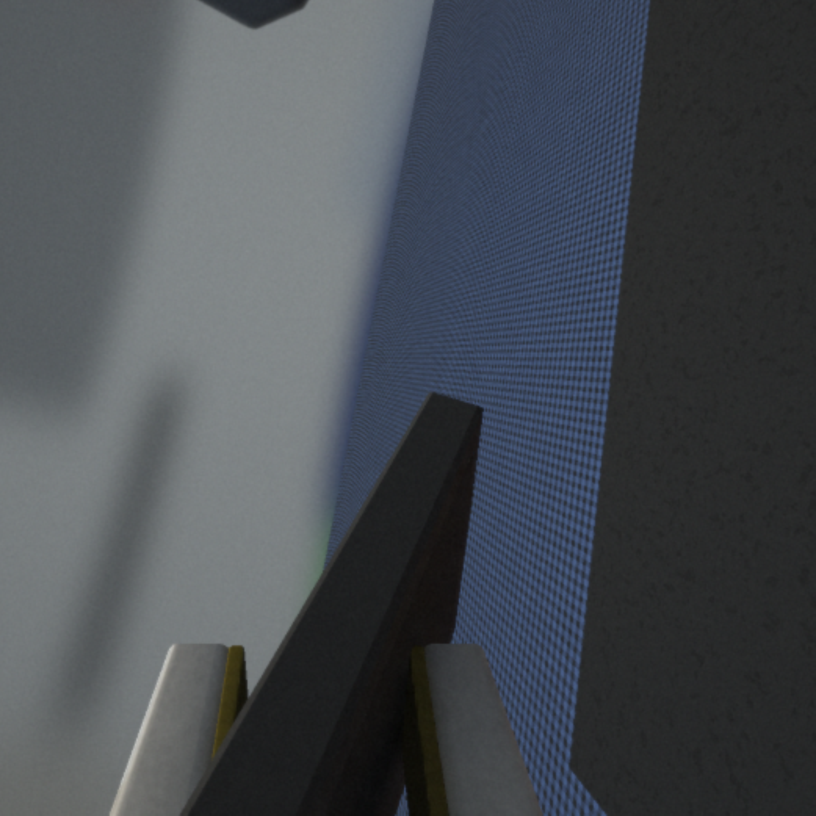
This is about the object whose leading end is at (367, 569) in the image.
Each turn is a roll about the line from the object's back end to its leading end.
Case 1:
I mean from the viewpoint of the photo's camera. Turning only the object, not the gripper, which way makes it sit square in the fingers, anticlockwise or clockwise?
anticlockwise
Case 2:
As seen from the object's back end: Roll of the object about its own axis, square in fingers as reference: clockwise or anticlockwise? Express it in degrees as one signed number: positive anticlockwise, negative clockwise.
28
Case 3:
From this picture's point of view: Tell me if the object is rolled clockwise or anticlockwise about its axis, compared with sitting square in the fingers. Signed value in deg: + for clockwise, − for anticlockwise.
28
